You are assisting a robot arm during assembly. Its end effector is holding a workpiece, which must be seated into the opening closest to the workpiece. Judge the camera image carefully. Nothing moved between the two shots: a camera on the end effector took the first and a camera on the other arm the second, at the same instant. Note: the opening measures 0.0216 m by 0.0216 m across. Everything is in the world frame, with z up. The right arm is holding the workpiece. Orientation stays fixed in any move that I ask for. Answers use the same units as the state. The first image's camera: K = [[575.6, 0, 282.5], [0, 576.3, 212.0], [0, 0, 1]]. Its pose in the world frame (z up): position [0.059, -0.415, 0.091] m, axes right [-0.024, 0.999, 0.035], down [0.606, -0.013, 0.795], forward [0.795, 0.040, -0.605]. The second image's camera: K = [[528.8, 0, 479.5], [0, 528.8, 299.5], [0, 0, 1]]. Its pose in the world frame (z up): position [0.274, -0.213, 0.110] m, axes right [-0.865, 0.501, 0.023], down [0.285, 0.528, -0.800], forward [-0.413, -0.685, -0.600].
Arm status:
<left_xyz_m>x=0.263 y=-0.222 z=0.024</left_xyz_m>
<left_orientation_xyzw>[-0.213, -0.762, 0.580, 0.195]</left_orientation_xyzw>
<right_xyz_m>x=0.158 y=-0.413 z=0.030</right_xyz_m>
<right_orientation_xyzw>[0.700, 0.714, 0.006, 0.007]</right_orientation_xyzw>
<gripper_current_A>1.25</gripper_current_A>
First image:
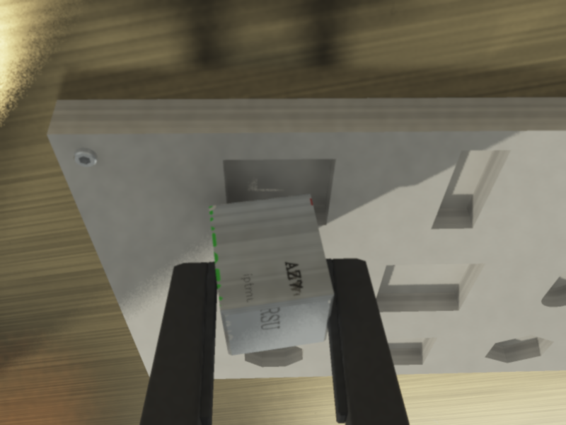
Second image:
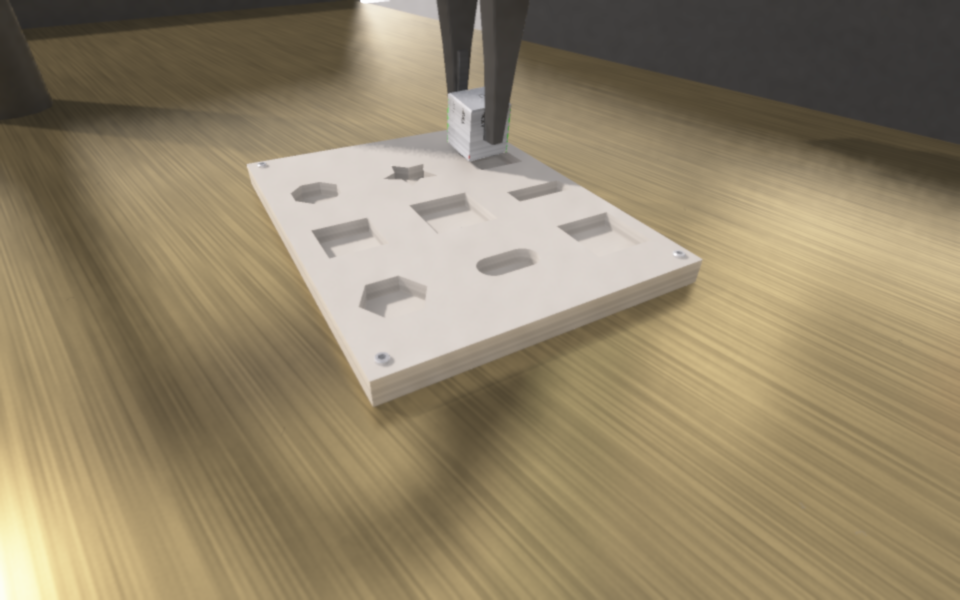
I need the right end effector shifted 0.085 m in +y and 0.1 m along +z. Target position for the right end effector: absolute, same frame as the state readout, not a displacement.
x=0.158 y=-0.328 z=0.130
